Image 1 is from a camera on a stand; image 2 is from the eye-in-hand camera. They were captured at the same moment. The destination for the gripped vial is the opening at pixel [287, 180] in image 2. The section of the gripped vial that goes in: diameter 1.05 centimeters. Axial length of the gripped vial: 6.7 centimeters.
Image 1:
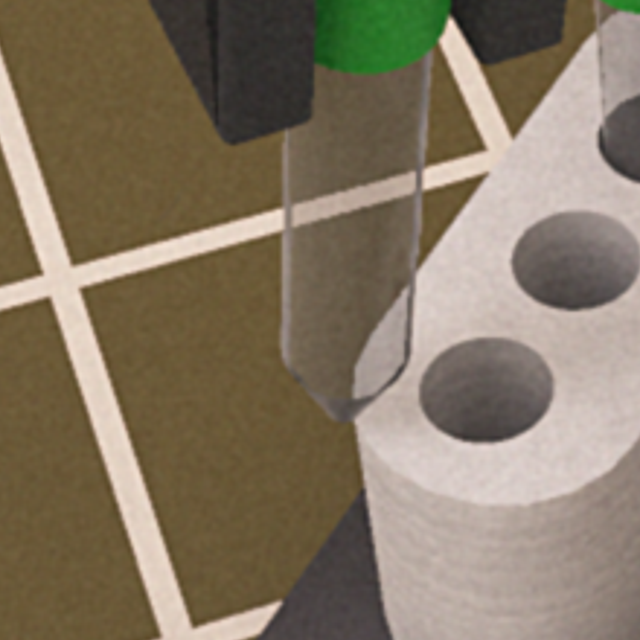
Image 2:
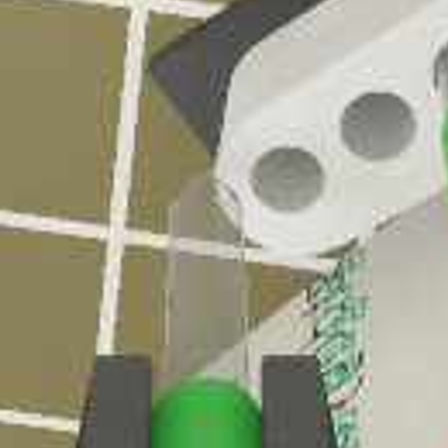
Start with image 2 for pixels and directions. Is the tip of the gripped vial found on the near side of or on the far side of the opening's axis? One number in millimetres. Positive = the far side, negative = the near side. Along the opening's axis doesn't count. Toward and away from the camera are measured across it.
-0.4

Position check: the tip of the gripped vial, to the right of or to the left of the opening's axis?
Left

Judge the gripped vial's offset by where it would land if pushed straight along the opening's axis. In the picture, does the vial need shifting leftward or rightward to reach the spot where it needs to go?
It needs shifting rightward.

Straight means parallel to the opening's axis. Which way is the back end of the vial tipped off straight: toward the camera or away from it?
The back end is tipped away from the camera.

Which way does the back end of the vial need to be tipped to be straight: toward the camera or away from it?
The back end needs to be tipped toward the camera.
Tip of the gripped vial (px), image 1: [343, 409]
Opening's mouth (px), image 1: [486, 389]
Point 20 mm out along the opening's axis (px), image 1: [470, 238]
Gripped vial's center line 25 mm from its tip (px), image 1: [351, 231]
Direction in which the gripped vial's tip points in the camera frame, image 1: [-0.16, 0.59, 0.79]
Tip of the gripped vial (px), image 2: [206, 177]
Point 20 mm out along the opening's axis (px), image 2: [284, 244]
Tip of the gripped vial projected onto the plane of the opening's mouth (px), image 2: [208, 168]
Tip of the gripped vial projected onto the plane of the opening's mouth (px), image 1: [347, 431]

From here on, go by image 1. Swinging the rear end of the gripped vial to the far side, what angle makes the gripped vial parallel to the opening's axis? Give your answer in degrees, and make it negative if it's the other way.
+5
